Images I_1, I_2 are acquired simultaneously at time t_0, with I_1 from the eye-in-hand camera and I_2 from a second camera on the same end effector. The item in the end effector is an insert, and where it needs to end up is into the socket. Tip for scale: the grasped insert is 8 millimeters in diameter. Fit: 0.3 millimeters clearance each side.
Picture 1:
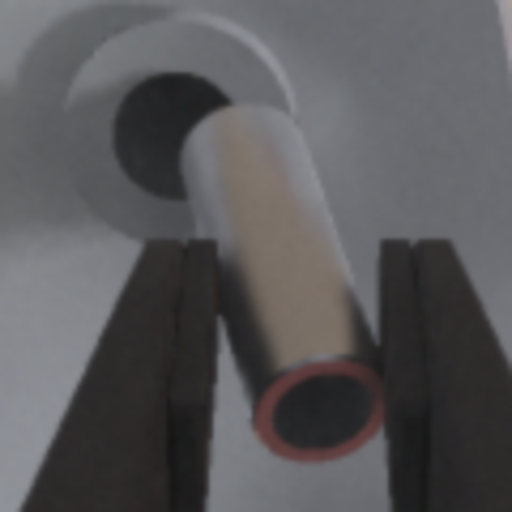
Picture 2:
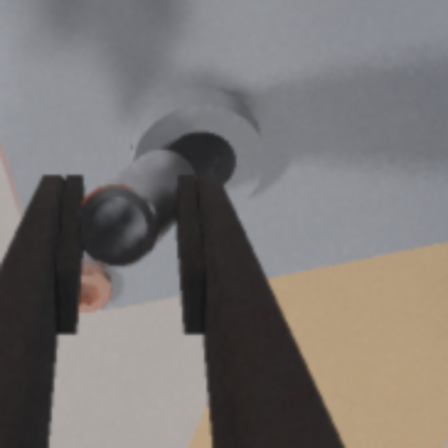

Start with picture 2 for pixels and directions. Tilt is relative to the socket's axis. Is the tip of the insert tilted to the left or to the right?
The tip is tilted to the right.

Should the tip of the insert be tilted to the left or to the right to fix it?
The tip should be tilted to the left.

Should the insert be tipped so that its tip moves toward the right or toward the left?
Its tip should move toward the left.

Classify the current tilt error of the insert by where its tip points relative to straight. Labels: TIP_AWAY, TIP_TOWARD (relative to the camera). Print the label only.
TIP_AWAY

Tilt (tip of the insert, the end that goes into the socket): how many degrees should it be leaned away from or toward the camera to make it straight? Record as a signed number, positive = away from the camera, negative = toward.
-26°

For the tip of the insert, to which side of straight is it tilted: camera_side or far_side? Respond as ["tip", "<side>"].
["tip", "far_side"]

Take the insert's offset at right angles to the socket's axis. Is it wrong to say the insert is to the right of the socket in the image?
Yes

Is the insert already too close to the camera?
Yes

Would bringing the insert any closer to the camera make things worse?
Yes
